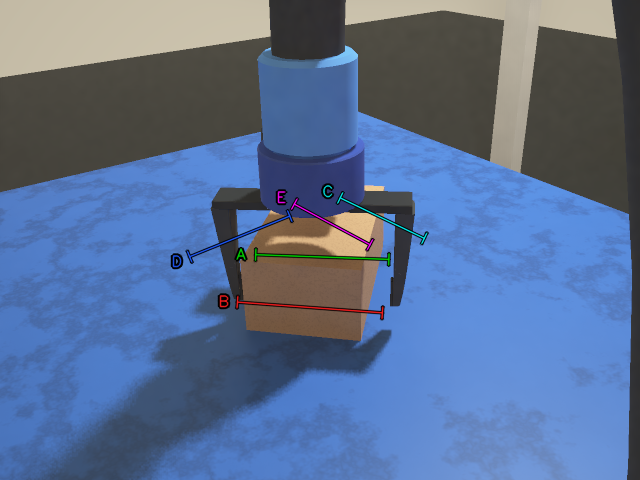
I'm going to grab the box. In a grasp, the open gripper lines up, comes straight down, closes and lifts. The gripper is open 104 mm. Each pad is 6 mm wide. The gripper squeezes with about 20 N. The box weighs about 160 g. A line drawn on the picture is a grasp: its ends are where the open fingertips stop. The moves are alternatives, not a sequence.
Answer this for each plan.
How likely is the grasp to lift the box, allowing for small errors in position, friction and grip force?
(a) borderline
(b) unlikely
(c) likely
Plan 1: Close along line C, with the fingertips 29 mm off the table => b
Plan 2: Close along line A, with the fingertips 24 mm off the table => c
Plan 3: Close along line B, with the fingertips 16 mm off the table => c
